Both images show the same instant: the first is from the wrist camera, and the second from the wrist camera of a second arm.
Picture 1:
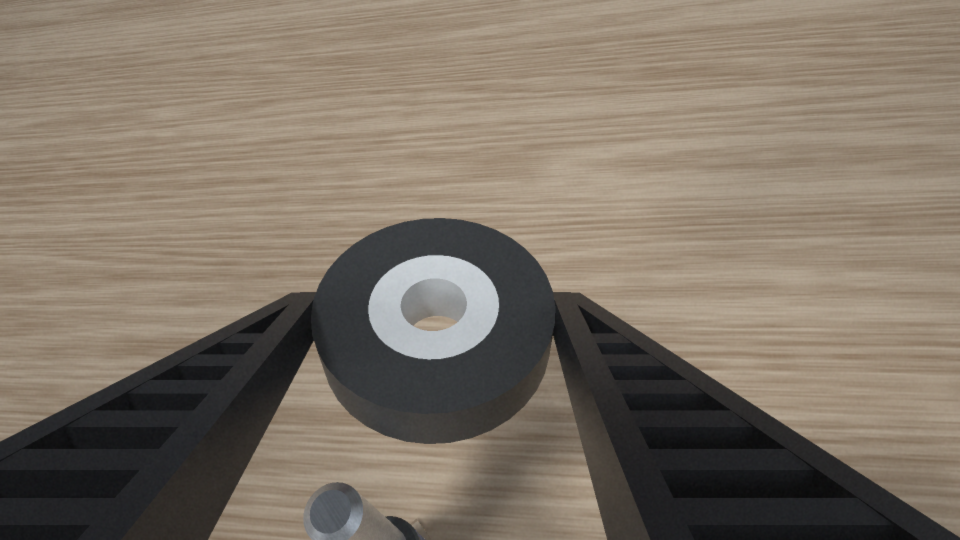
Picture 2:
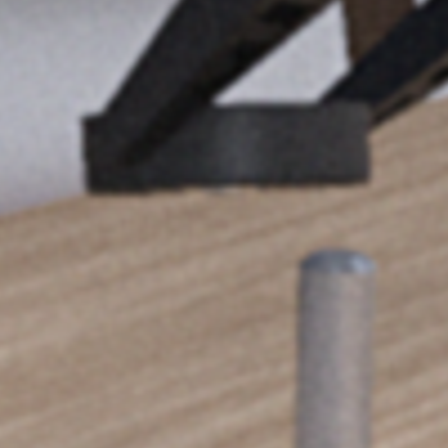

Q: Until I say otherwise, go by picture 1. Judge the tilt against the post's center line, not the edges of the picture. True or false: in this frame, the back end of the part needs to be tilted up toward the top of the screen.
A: False
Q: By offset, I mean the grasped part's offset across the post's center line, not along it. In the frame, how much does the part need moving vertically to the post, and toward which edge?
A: 27.4 mm, toward the bottom edge
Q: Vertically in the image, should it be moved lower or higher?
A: Lower
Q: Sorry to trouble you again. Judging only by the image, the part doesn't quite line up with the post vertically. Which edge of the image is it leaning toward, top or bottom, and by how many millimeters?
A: Top, 27.4 mm
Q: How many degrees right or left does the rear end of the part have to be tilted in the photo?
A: 6° left.
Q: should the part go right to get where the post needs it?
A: no
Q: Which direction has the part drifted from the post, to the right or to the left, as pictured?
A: It has drifted to the right.
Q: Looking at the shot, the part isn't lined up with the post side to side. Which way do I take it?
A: Left
